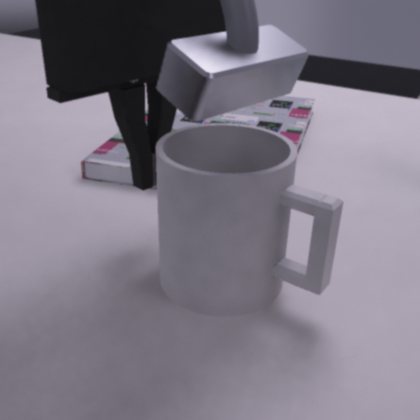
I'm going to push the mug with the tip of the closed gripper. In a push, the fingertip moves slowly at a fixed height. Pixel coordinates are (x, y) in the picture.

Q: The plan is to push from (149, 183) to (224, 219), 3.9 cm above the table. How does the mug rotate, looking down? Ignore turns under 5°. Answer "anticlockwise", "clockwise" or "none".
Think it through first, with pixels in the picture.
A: In the picture, it goes mostly right.
The center of mass is at (232, 228). Projected to the push's height, it's at (232, 222).
The push's line passes through the center of mass.
Pushing right, through the center of mass, slides it with almost no turn.
Answer: none
